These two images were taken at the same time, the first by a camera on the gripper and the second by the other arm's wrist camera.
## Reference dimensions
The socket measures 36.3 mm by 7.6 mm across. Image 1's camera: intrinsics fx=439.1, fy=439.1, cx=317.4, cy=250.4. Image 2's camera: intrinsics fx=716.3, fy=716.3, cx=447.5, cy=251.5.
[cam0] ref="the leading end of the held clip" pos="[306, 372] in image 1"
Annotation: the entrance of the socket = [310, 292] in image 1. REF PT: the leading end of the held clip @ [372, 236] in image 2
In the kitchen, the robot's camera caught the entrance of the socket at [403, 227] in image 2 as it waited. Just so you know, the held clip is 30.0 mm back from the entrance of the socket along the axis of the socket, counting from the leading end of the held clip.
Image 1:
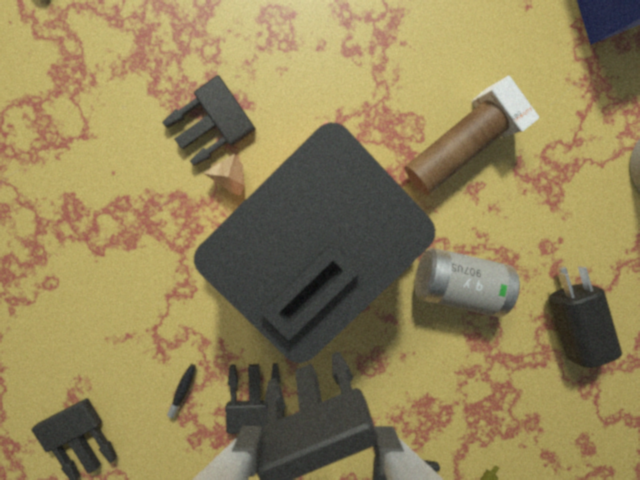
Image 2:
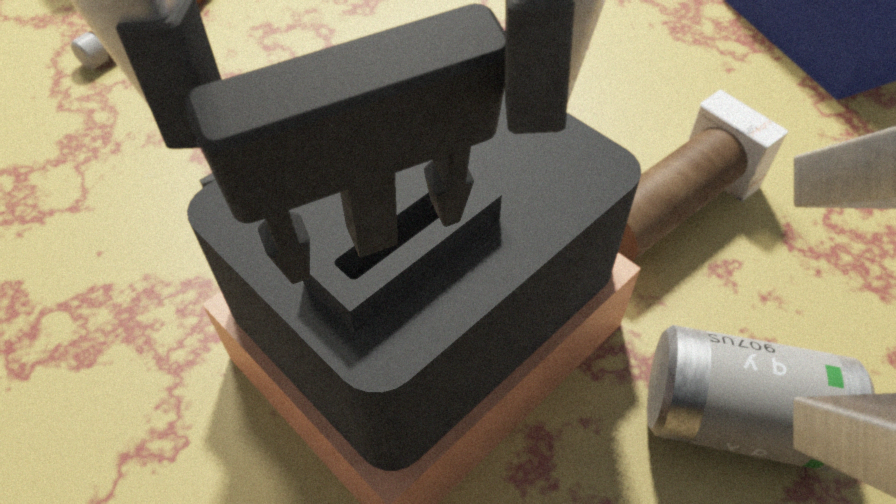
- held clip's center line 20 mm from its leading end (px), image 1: [310, 404]
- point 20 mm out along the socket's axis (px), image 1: [312, 302]
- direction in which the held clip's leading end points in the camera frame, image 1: [-0.10, -0.33, 0.94]
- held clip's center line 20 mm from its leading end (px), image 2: [365, 178]
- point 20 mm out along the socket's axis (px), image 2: [397, 166]
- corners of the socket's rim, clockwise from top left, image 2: [331, 262], [447, 178], [469, 194], [353, 281]
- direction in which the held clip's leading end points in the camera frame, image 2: [-0.05, 0.42, 0.91]
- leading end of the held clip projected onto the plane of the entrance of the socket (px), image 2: [385, 325]
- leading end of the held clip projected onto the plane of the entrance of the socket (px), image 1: [304, 347]
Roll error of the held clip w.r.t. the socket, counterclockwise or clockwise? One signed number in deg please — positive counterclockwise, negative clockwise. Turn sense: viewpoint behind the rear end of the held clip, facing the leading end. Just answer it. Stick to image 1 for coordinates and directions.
-20
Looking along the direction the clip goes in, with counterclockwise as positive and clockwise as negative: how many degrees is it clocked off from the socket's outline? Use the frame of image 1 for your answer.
-20°
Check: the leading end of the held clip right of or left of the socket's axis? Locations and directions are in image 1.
left
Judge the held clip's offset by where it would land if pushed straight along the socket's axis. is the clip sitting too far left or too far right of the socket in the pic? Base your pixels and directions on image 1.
too far left
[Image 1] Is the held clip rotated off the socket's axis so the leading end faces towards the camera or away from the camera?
towards
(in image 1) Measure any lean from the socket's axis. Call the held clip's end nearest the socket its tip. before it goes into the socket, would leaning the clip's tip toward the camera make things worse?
yes
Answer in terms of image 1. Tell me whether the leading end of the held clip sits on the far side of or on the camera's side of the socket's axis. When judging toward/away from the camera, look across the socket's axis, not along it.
far side
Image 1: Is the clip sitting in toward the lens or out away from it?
out
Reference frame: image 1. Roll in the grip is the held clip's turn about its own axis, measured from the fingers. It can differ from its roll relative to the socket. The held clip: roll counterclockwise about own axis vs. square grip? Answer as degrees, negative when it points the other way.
23
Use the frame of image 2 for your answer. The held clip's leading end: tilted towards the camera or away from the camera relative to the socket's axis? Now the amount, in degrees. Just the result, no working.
13° away
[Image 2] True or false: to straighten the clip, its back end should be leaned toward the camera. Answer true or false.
false
